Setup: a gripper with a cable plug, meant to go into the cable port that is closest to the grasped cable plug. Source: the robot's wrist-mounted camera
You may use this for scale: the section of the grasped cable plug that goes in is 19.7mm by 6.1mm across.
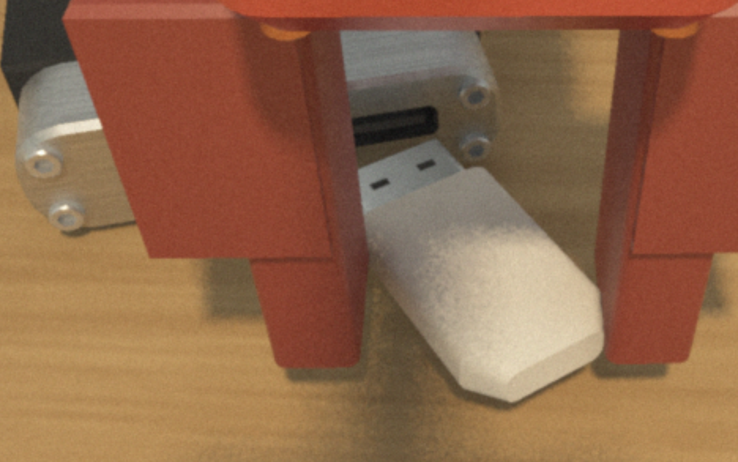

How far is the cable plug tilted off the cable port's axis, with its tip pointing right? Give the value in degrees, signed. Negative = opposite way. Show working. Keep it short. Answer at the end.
Tip at [389, 170]
30 mm back along its center line: [483, 280]
If it were straight, that would be at [425, 300]
The difference has a component of 60.7 px right
At about 6.59 px/mm, that's 60.7 / 6.59 = 9.2 mm
Its tail end leans asin(9.2 / 30) = 18° that way, so its tip points left
So: -18
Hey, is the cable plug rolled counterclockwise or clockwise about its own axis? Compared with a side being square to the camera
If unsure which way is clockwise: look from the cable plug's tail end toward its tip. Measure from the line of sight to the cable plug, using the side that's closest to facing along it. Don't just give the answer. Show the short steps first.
Across its tip, its midline runs from [336, 191] to [439, 149]
Square to the camera, that would run from [344, 207] to [433, 132]
So it's rolled about 25° clockwise
So: Clockwise
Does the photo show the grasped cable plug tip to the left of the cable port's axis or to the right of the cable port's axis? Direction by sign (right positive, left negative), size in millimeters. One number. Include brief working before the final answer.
Tip at [389, 170], cable port at [382, 128]
Gap along the axis ≈ 11.6 mm
Pushed straight in, it lands at [377, 127]
Its miss has a component of 4.8 px left
Scale that way ≈ 5.66 px/mm
Offset = 4.8 / 5.66 = 0.8 mm
So: -0.8
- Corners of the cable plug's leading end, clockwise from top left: [334, 177], [438, 136], [440, 162], [338, 204]
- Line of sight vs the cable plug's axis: 47 degrees
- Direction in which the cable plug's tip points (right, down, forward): [-0.54, -0.62, 0.57]
